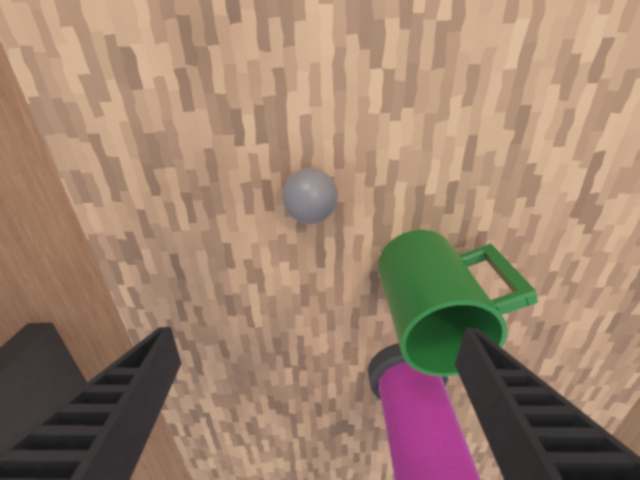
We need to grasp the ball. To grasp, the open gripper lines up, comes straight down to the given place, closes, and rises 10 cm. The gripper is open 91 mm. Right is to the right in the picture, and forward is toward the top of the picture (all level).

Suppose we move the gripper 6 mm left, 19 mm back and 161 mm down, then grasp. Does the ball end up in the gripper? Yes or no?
Yes
